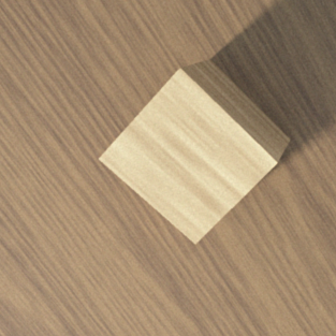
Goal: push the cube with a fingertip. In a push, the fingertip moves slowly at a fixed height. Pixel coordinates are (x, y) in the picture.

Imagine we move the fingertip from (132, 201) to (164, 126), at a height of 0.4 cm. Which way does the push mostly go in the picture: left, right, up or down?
up

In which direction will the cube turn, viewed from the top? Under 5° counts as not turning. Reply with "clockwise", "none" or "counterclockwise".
clockwise
